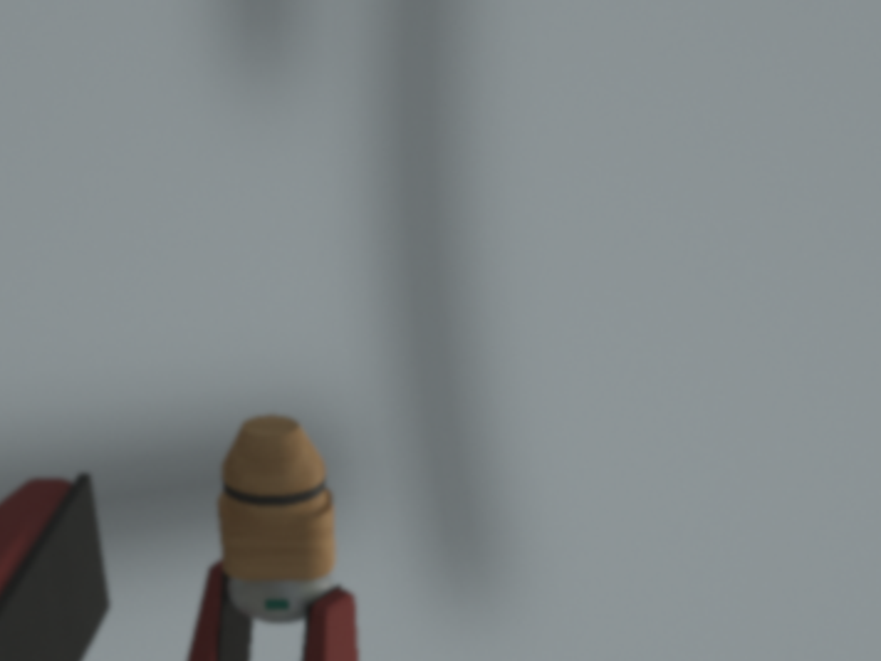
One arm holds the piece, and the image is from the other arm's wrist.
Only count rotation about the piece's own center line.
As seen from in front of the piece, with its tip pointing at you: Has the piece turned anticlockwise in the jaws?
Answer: Yes

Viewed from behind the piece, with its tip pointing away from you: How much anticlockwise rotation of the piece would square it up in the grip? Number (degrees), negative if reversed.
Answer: +31

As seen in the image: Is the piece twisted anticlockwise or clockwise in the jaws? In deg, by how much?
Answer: Anticlockwise, 31°

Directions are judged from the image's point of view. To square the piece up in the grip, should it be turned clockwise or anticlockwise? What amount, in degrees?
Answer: Clockwise, 31°
